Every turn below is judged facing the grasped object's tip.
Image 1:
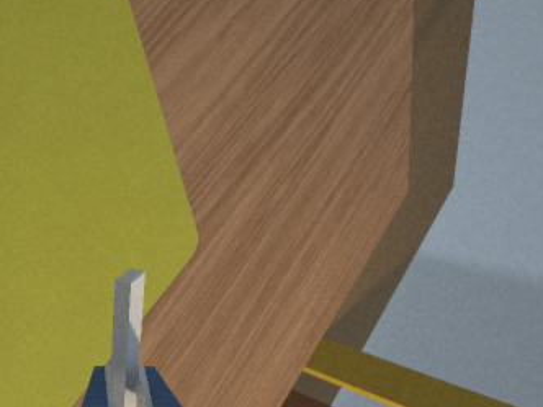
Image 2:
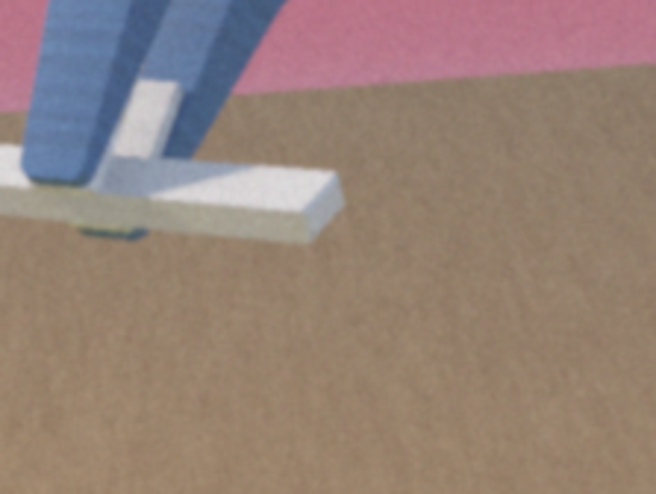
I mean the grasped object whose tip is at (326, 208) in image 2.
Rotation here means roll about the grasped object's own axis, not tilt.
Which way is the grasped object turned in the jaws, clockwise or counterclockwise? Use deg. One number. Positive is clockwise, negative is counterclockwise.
31
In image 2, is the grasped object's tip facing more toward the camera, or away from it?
toward
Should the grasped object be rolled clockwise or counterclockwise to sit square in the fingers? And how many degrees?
31° counterclockwise
